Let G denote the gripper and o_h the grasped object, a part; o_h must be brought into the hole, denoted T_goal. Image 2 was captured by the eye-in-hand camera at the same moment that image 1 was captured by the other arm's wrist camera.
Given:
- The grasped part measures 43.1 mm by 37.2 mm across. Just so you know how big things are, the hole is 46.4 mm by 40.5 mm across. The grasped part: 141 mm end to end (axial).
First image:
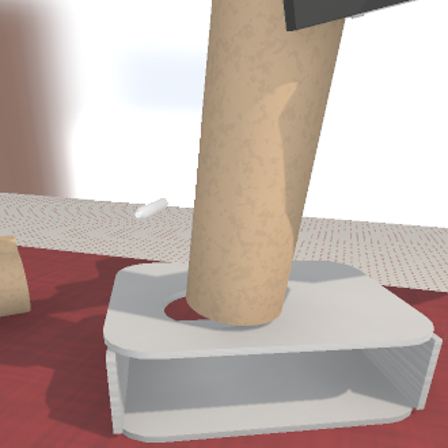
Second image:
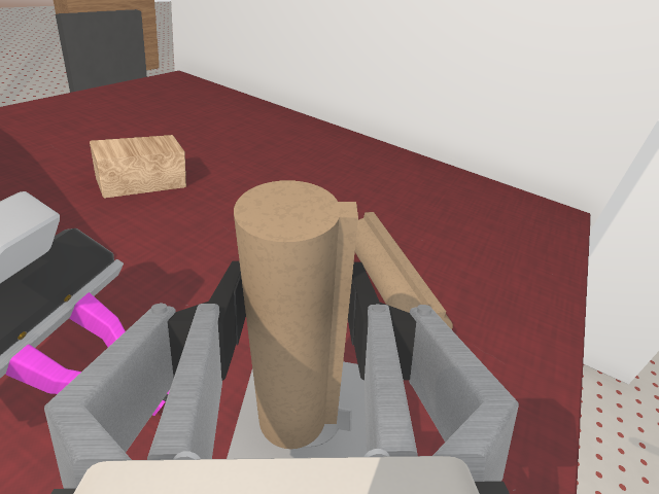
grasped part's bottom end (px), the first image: (234, 300)
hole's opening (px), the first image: (214, 305)
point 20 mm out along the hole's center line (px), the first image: (214, 257)
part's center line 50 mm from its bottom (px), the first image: (254, 165)
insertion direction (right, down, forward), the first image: [-0.03, 0.91, 0.42]
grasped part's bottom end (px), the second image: (292, 415)
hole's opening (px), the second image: (306, 412)
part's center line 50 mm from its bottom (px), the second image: (291, 363)
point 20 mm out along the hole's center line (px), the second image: (310, 391)
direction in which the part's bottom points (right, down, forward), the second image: [-0.04, 0.76, 0.64]
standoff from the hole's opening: 4.7 mm
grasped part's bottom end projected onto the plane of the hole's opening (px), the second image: (291, 420)
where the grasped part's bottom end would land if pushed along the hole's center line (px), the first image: (233, 312)

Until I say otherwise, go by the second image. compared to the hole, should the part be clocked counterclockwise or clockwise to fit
clockwise

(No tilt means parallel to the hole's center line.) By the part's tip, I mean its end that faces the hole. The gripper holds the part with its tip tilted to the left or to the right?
The tip is tilted to the right.

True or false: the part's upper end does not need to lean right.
false

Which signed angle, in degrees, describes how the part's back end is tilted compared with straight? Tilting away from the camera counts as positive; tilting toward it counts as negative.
-5°

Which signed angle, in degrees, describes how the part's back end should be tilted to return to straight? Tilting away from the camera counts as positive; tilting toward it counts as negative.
+5°

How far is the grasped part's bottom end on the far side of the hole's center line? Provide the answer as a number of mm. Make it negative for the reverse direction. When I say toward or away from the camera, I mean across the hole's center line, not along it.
-7.0

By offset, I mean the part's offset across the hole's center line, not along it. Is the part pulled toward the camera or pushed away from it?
pulled

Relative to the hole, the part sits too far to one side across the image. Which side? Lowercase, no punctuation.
left

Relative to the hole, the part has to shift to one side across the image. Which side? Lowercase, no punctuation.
right

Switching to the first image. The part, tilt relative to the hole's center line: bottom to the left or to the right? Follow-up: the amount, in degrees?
left, 6°

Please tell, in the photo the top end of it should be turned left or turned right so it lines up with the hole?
left
